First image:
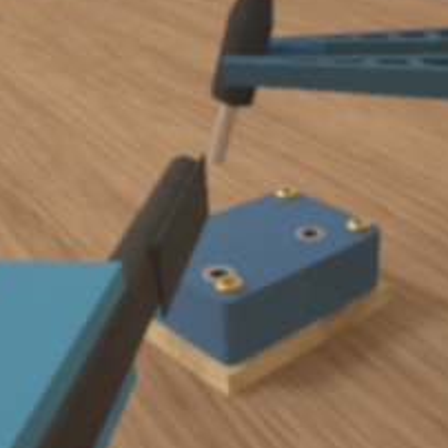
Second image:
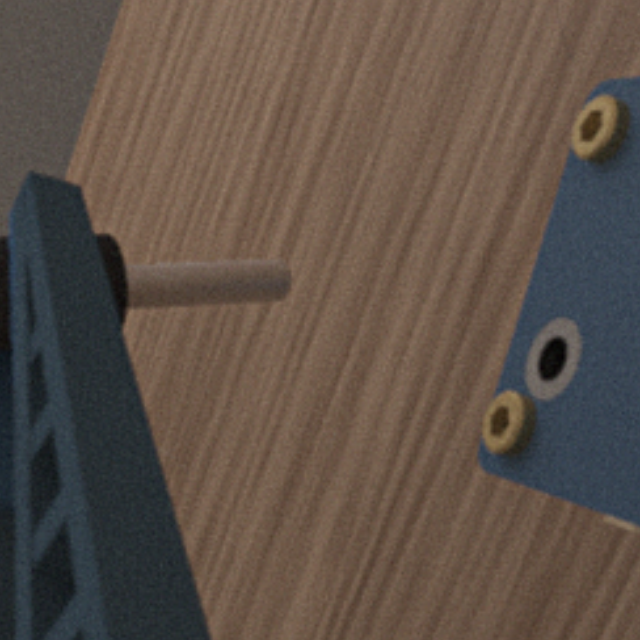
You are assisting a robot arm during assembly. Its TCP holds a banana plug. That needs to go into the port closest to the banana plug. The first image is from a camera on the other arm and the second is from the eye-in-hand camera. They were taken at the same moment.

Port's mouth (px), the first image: (218, 273)
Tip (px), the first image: (215, 161)
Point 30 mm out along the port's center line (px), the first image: (213, 165)
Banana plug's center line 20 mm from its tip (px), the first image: (234, 88)
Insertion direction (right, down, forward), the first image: [-0.05, 0.89, 0.45]
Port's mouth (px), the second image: (552, 359)
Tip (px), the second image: (284, 280)
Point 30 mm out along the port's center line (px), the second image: (287, 282)
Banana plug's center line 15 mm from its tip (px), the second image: (137, 287)
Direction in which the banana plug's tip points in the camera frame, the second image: [0.95, -0.08, 0.31]
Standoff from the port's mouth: 31 mm
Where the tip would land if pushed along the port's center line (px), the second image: (557, 359)
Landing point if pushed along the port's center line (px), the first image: (220, 272)
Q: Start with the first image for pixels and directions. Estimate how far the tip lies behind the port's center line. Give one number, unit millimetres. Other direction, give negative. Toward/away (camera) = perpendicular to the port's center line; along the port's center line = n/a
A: 1
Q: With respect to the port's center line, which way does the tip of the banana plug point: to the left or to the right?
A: Left
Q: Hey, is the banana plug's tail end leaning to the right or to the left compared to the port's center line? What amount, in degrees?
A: 14 degrees right
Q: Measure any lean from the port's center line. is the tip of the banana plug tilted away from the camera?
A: yes
